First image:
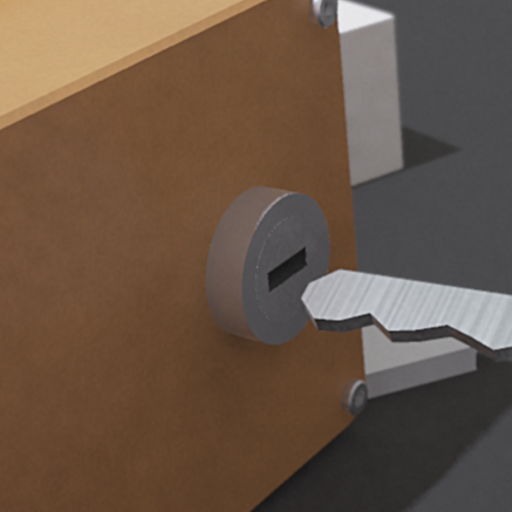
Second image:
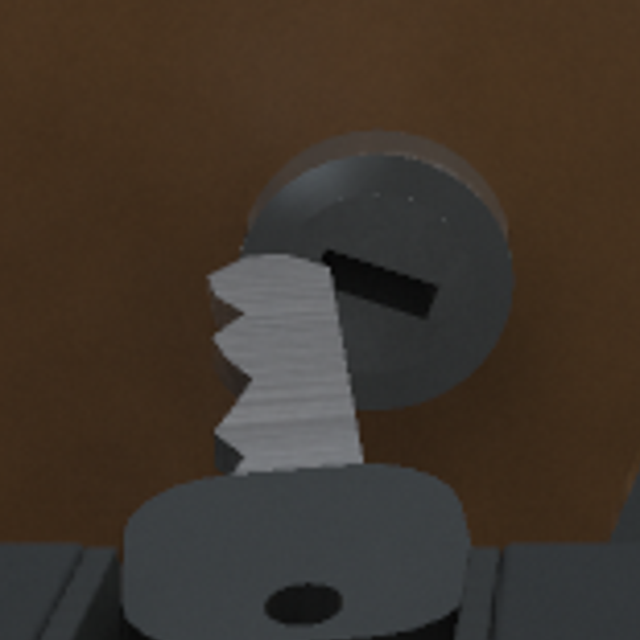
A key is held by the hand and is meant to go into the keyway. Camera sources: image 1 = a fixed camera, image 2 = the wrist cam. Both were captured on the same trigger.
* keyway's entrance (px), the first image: (287, 269)
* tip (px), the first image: (307, 296)
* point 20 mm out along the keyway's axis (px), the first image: (417, 298)
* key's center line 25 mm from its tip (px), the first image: (495, 327)
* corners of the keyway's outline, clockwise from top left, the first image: (267, 273), (305, 246), (307, 265), (269, 292)
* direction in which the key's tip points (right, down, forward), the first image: [-0.85, -0.12, 0.51]
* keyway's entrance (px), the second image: (376, 284)
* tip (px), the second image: (266, 270)
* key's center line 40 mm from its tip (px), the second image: (297, 559)
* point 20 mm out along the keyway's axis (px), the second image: (371, 394)
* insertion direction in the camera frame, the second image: [-0.09, -0.24, 0.97]
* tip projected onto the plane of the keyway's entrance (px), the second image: (274, 225)
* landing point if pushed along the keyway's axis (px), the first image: (248, 282)
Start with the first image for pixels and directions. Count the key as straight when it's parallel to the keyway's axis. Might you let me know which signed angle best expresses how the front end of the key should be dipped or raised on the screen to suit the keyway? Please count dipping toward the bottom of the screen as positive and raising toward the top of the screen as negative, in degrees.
-3°
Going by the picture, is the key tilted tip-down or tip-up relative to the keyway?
tip-down
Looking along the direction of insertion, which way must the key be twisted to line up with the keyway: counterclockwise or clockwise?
clockwise
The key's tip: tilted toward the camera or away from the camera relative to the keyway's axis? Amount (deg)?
toward, 5°
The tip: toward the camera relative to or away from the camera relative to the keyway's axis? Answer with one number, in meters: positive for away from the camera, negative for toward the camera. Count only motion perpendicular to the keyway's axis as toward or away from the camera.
-0.0084
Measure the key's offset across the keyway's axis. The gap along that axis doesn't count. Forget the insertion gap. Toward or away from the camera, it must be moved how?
Away from the camera
